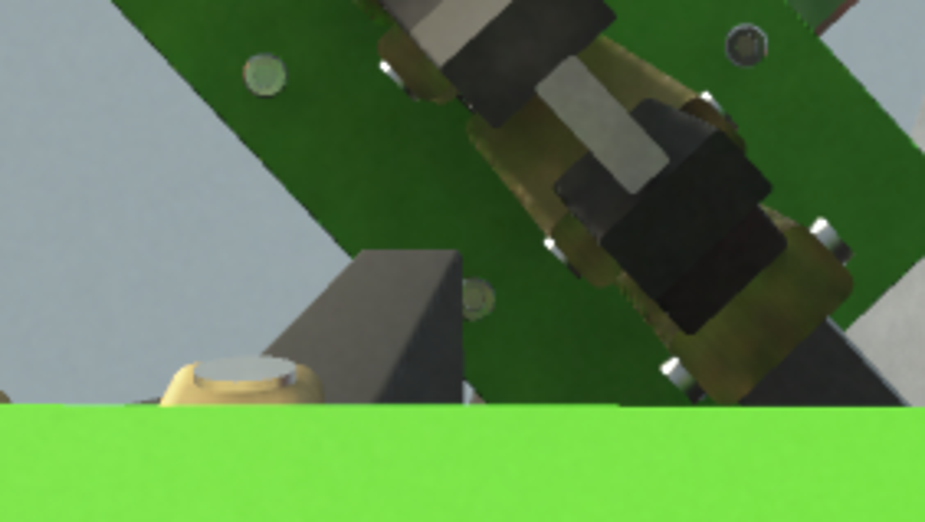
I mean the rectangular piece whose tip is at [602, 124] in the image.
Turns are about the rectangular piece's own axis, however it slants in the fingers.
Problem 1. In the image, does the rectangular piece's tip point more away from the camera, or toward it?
Toward

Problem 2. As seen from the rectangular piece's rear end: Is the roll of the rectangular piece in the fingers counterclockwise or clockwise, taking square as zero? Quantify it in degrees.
Clockwise, 0.1°
